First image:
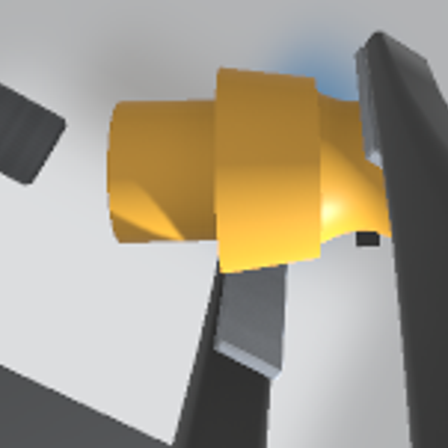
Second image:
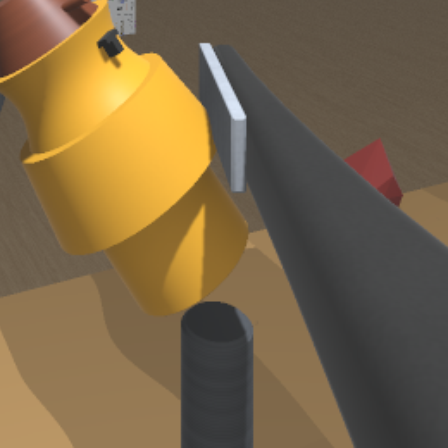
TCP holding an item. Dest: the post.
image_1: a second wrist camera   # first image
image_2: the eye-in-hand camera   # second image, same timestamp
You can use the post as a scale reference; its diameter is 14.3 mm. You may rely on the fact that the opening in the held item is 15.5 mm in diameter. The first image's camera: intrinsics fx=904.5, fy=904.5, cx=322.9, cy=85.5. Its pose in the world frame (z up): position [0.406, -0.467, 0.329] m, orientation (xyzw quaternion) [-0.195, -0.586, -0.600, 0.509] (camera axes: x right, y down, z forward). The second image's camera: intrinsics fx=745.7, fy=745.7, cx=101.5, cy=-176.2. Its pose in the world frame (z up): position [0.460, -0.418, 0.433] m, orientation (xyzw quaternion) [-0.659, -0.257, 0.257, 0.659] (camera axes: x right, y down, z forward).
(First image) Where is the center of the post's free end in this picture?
x=49, y=154
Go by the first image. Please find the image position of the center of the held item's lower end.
x=119, y=172
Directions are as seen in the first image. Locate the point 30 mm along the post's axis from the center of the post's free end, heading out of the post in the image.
x=188, y=229
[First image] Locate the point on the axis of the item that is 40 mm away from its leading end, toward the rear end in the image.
x=333, y=166
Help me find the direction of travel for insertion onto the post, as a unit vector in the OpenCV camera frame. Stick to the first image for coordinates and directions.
[-0.83, -0.50, -0.24]
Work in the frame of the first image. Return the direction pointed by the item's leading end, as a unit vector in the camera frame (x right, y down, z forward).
[-1.00, 0.02, -0.05]
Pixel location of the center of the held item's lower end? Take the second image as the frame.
x=193, y=262
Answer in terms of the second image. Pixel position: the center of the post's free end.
x=216, y=320
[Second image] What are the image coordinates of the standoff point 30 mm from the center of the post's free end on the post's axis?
x=216, y=170
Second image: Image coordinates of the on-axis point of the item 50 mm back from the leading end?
x=53, y=48
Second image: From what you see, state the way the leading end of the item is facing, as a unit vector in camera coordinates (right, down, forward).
[0.56, 0.83, -0.05]
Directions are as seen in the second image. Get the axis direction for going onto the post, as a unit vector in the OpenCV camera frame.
[0.00, 1.00, 0.00]
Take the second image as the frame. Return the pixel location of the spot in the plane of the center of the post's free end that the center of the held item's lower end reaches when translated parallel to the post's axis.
x=193, y=325
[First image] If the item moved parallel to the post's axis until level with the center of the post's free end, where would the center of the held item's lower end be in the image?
x=59, y=139
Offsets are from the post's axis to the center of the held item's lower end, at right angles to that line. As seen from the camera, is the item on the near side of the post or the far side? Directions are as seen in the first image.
near
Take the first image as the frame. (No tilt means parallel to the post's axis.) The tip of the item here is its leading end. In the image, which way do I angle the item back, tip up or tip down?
Tip up
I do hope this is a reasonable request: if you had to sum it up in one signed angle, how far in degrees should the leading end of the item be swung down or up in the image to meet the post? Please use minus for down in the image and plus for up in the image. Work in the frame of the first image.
+29.7°
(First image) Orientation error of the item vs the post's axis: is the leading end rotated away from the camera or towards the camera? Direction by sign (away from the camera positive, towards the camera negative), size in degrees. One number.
+17.2
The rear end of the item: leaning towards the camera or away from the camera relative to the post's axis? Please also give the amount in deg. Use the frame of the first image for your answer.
Towards, 17.2°
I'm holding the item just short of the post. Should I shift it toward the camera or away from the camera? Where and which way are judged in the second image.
I should shift it away from the camera.
